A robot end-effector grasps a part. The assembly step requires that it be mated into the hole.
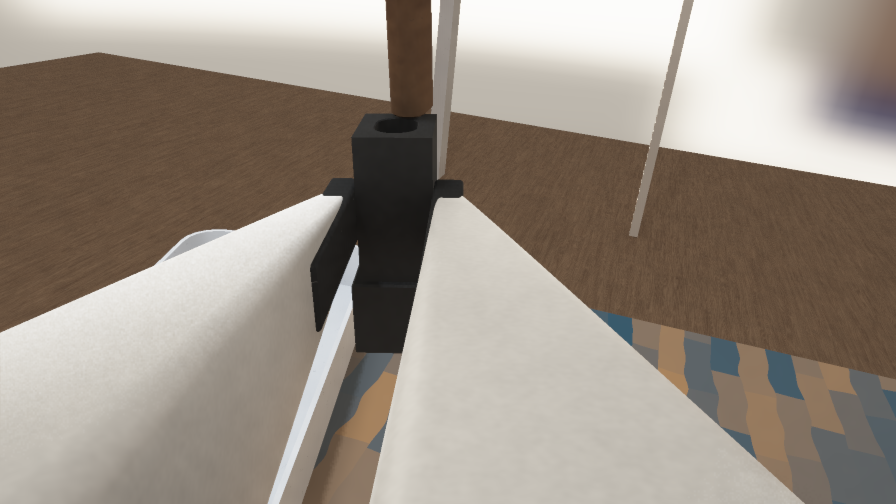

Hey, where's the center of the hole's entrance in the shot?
[396, 125]
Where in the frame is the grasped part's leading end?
[412, 109]
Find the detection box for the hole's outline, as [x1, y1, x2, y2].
[374, 117, 418, 132]
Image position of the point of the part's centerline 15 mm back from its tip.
[409, 29]
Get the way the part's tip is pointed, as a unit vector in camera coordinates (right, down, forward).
[0.00, 0.84, 0.54]
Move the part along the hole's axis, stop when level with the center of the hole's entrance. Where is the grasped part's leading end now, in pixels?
[412, 113]
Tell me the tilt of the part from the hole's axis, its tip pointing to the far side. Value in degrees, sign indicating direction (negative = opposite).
7.3
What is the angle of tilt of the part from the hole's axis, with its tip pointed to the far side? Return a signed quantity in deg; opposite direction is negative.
7.3
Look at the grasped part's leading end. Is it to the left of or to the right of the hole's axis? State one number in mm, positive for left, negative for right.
-3
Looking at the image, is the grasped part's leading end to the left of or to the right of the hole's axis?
right
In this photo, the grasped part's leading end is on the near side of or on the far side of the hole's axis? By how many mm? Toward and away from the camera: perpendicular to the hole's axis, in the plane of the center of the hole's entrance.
far side, 8 mm
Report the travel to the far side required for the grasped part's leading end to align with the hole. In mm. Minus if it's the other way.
-8
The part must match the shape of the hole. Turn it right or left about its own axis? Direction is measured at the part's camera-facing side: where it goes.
right
